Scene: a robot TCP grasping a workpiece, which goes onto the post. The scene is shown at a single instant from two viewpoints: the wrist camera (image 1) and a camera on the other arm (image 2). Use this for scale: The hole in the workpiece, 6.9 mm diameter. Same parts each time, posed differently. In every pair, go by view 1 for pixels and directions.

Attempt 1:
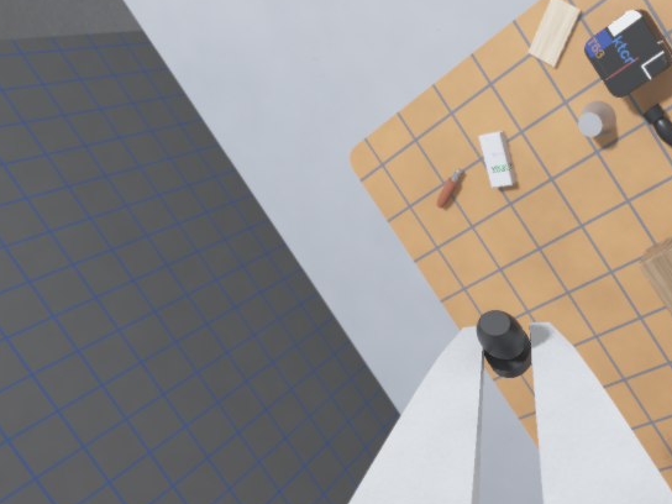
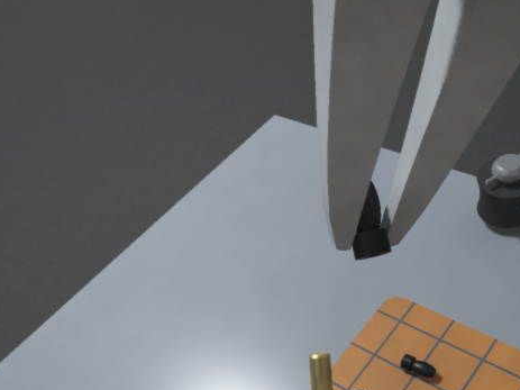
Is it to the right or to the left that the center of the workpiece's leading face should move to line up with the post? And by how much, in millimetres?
left, 27.9 mm
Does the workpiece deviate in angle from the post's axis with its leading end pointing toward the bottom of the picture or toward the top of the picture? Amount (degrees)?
down, 9 degrees

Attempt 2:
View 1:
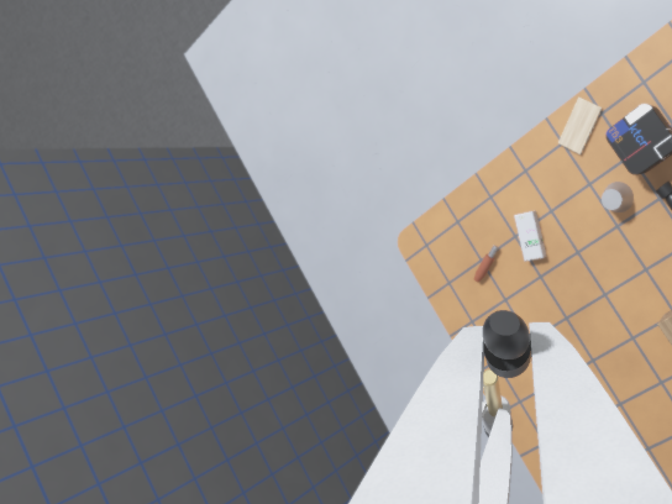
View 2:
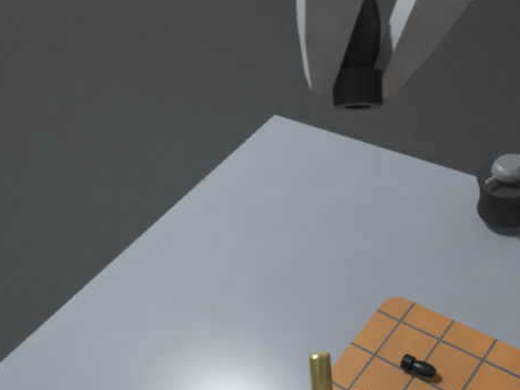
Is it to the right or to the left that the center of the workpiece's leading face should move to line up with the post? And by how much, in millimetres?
left, 7.2 mm
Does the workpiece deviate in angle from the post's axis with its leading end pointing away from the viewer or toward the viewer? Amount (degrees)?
away, 5 degrees
